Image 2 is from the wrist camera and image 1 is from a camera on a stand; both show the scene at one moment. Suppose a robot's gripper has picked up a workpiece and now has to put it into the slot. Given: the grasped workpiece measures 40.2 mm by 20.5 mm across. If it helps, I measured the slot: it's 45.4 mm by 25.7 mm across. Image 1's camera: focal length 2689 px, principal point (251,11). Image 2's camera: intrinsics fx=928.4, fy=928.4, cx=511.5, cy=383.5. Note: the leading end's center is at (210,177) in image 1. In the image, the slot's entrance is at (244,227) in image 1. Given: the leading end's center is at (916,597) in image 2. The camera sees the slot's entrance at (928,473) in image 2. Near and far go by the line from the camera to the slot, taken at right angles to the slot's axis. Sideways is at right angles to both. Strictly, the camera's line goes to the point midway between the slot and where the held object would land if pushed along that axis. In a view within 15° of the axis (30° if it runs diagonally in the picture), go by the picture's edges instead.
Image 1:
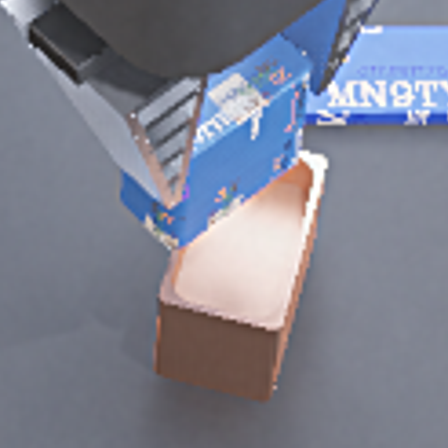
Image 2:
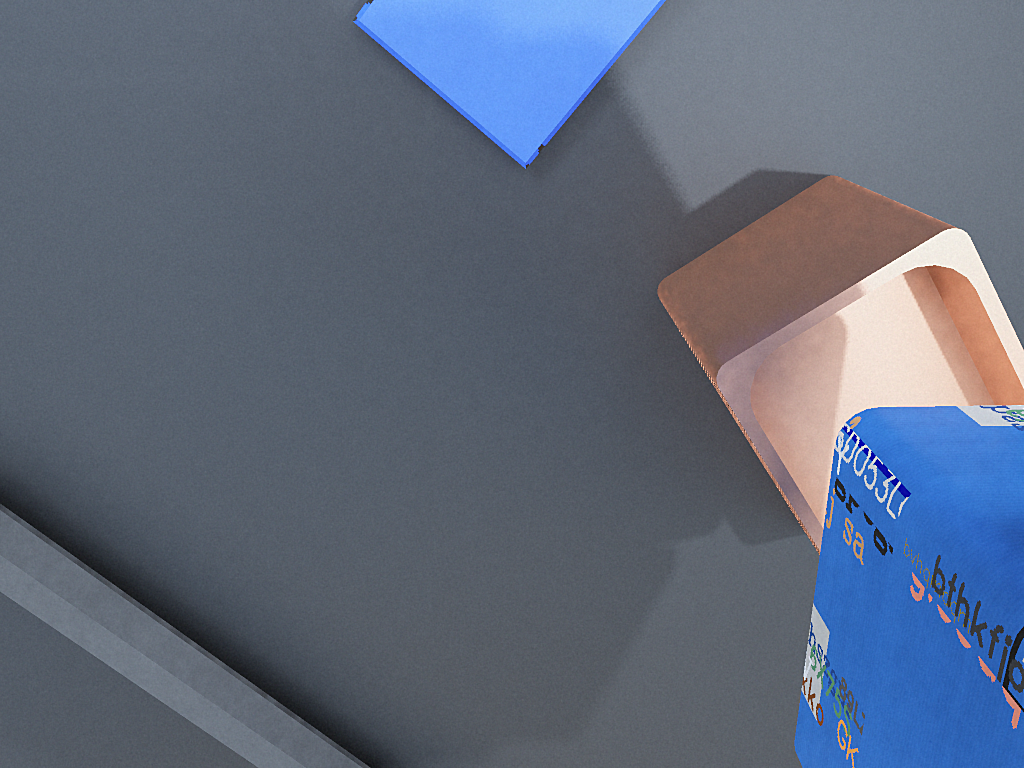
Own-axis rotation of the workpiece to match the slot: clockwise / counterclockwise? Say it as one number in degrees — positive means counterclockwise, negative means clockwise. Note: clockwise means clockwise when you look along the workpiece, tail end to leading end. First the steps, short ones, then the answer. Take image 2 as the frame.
Across its leading end, its midline runs from (817,599) to (1015,595)
Matched to the slot, that would run from (827,644) to (1009,547)
So it's rolled about 33° clockwise
Final answer: 33
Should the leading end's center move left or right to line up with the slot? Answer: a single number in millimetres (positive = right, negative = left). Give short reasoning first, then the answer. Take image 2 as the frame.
Leading end at (916,597), slot at (928,473)
Gap along the axis ≈ 16.4 mm
Pushed straight in, it lands at (851,512)
Its miss has a component of 83.3 px left
Scale that way ≈ 9.21 px/mm
Offset = 83.3 / 9.21 = 9.0 mm
Final answer: 9.0
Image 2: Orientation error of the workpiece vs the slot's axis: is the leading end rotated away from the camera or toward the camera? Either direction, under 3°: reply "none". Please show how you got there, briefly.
If it were straight, the workpiece would be seen about 42° from end-on
It's seen about 41° from end-on
Its tail end leans 42 - 41 = 1° toward the camera, so its leading end points away from the camera
Final answer: none
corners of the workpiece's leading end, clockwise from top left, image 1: (117,197), (244,105), (301,158), (174,252)
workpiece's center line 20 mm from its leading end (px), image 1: (215,126)
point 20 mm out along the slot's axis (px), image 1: (250,179)
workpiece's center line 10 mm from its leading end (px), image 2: (967,663)
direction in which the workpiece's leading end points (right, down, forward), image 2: [-0.03, -0.36, 0.93]
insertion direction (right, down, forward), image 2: [-0.04, -0.37, 0.93]
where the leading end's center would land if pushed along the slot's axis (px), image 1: (206,216)
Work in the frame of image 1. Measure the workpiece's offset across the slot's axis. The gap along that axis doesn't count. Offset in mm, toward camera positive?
-1.8 mm
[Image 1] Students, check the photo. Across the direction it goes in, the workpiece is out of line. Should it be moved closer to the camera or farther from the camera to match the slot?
Closer
